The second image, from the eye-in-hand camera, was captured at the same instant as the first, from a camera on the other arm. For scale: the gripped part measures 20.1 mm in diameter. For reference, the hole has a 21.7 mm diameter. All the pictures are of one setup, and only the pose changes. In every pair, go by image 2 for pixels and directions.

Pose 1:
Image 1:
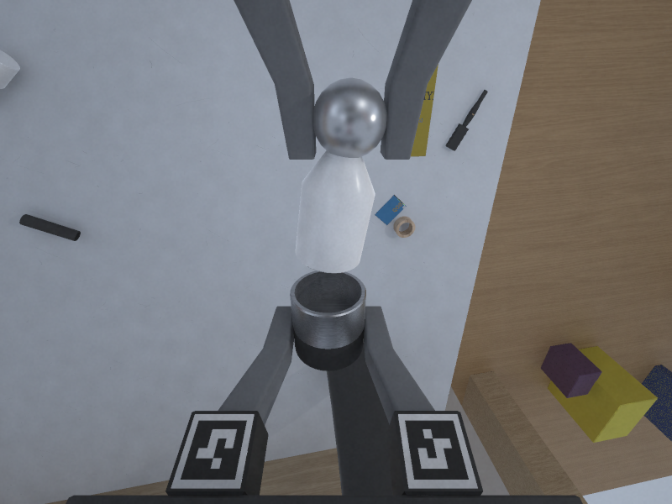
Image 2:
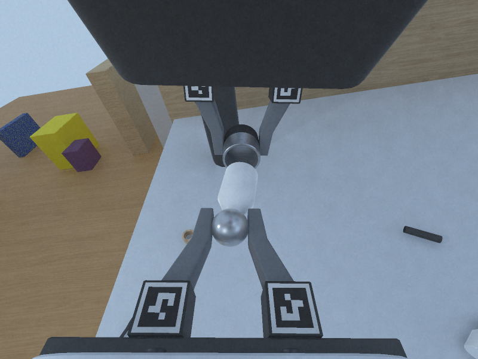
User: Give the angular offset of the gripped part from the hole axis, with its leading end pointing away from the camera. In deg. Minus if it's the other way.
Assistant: 0
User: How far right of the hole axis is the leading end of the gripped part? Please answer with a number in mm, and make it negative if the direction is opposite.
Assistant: 0
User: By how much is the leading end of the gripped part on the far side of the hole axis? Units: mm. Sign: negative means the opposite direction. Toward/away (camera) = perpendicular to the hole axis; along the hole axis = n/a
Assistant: +2
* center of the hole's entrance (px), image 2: (241,159)
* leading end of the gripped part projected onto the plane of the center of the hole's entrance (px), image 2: (241,162)

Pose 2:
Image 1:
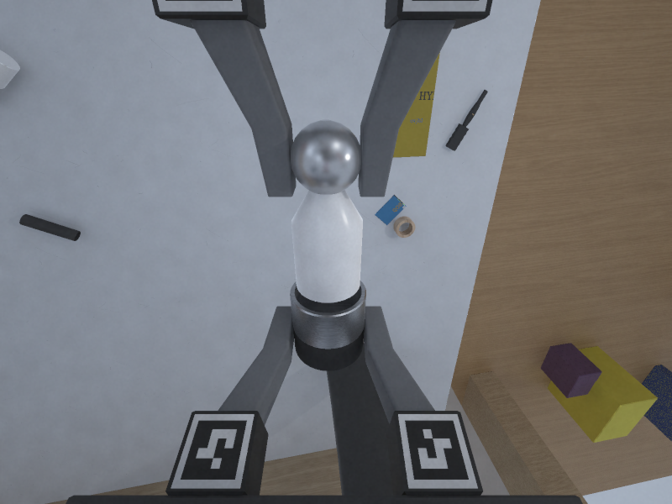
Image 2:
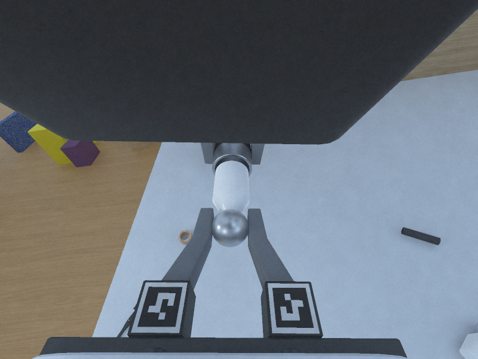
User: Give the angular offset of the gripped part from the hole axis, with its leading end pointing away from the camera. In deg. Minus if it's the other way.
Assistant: 0
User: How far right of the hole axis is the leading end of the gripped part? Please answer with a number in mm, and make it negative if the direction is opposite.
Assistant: 0
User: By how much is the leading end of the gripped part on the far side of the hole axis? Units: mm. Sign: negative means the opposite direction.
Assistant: 0
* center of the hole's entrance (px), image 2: (232,170)
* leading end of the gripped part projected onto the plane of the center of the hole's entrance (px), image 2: (232,169)

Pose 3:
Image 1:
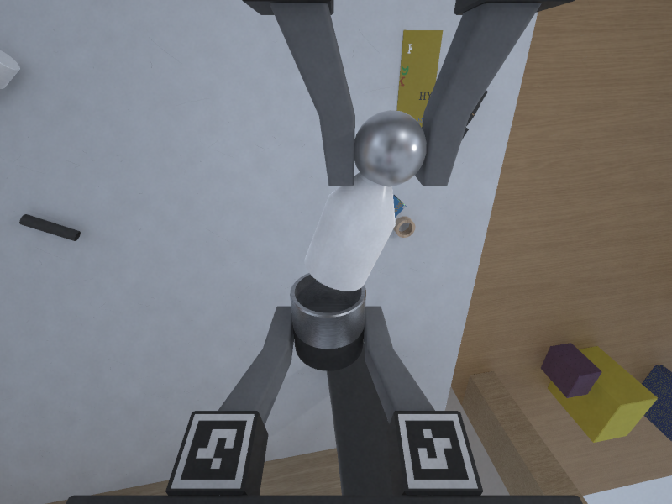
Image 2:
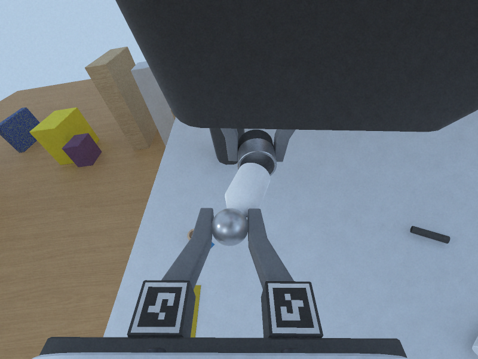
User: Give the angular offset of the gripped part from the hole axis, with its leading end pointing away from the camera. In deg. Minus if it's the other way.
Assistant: +3
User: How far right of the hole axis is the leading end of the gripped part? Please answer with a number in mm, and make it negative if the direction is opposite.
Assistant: -2
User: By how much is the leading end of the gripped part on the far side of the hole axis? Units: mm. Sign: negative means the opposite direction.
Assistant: 0
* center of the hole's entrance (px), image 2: (257,167)
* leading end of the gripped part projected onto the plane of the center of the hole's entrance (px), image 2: (253,167)
